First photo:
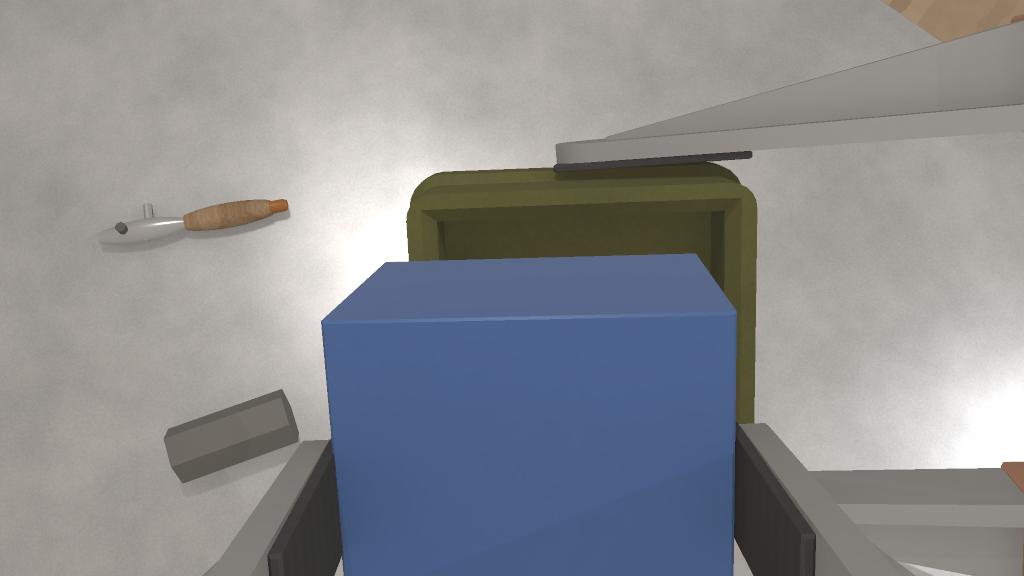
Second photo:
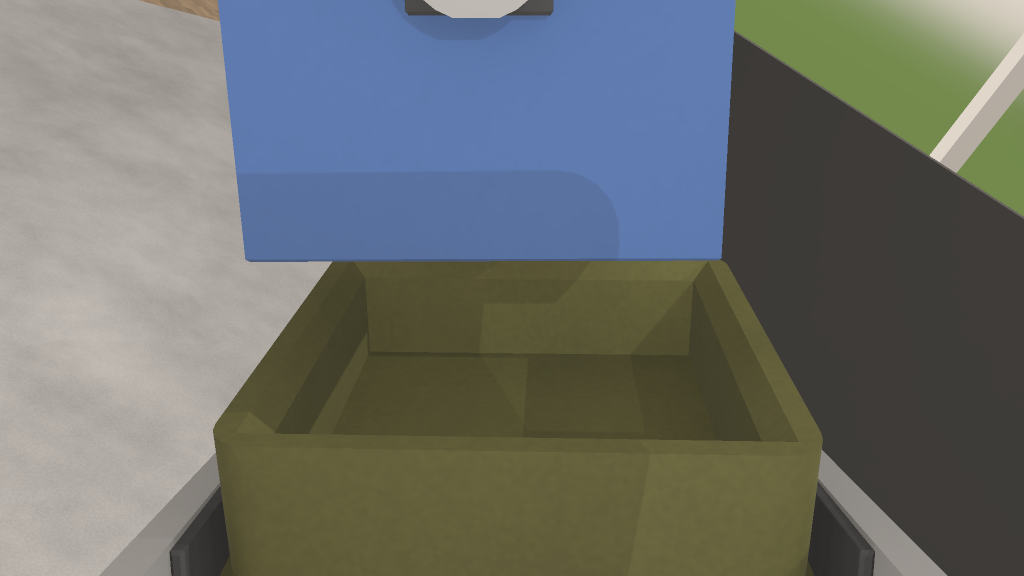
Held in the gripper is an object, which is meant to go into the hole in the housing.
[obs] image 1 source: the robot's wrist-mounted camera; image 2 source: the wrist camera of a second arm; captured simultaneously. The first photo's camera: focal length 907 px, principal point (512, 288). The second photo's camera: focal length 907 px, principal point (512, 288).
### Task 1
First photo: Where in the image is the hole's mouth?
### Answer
(584, 358)
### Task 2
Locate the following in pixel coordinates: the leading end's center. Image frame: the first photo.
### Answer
(543, 404)
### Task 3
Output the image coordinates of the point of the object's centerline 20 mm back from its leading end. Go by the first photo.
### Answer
(537, 463)
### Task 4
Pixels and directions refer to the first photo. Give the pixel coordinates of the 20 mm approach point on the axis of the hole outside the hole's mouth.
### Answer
(593, 403)
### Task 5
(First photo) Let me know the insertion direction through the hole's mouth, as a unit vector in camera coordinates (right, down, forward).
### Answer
[0.02, -0.20, 0.98]
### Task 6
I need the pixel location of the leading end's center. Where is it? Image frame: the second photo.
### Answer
(495, 210)
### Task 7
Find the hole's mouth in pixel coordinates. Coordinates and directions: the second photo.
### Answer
(522, 328)
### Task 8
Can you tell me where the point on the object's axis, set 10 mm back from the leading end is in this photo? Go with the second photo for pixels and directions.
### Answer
(493, 116)
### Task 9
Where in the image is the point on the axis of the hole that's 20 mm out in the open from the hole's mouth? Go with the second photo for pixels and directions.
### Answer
(521, 138)
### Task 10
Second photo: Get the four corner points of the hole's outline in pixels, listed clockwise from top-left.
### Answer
(364, 263), (694, 265), (767, 429), (266, 421)
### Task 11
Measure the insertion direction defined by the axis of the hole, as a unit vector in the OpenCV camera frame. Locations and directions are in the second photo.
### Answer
[0.01, 0.94, 0.34]
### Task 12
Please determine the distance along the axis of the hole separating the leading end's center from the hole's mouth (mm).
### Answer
11.0 mm
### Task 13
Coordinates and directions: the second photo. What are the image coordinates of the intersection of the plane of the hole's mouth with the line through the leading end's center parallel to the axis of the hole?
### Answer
(496, 306)
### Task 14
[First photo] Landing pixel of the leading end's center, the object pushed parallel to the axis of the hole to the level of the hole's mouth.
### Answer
(542, 379)
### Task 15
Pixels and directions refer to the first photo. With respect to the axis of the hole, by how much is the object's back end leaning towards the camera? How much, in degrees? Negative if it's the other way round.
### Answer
0
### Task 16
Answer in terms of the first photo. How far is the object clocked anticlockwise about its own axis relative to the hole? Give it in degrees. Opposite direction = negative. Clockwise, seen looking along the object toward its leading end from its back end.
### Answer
0
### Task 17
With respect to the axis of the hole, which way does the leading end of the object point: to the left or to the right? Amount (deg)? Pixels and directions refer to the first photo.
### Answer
Right, 3°
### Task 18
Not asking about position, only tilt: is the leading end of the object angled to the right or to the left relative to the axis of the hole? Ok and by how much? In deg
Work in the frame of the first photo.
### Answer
Right, 3°
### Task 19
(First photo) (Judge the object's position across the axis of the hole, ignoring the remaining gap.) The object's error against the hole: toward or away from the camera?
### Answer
Away
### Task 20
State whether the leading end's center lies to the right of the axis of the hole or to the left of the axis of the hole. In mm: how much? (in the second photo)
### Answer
Left, 2.8 mm
